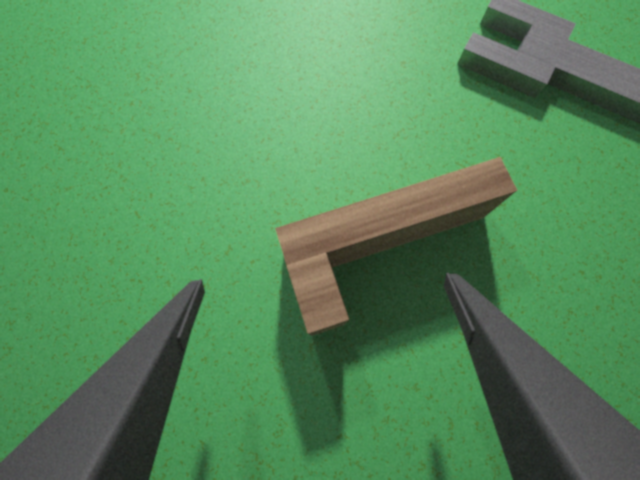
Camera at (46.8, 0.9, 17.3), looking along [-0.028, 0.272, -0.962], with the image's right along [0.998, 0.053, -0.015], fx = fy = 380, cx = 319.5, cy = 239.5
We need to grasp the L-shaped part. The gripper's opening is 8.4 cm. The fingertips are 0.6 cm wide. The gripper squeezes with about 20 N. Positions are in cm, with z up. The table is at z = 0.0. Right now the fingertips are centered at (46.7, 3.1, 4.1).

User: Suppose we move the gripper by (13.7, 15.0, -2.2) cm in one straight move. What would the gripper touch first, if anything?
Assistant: Nothing

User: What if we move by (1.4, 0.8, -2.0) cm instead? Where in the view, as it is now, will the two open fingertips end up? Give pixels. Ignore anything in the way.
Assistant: (257, 275) and (465, 270)

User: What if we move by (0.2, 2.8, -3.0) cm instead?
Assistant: (238, 234) and (427, 229)

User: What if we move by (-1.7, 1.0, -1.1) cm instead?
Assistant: (172, 262) and (389, 257)

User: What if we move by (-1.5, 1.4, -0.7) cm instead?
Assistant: (176, 250) and (398, 244)

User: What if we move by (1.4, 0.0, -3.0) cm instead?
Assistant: (258, 298) and (457, 293)

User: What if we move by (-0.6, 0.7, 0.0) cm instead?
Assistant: (188, 263) and (425, 257)
